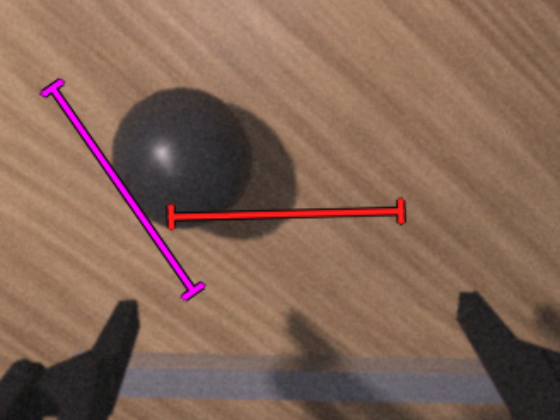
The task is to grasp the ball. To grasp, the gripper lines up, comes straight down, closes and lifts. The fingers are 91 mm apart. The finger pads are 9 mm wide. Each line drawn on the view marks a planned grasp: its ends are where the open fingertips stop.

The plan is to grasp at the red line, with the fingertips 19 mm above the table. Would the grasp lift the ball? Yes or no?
No
